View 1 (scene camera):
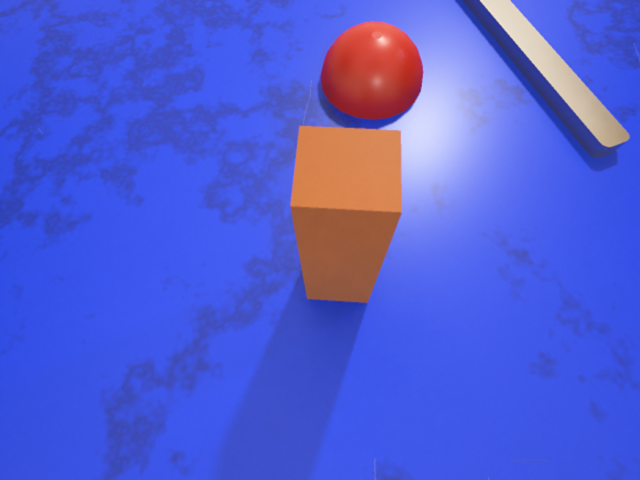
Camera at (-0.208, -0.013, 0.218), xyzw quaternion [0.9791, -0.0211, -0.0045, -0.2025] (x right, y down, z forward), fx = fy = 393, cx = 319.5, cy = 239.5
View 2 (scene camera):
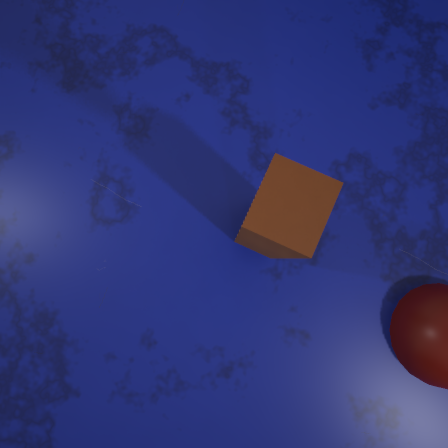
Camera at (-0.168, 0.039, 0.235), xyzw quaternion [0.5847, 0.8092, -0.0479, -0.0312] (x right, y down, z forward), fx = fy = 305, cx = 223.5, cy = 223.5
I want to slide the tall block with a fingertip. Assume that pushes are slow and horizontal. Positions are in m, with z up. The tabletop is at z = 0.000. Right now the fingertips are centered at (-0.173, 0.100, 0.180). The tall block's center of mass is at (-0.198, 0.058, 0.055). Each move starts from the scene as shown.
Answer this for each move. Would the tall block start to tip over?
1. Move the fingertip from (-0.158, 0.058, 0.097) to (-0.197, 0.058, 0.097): Yes
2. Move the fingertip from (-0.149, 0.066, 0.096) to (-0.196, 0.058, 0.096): Yes
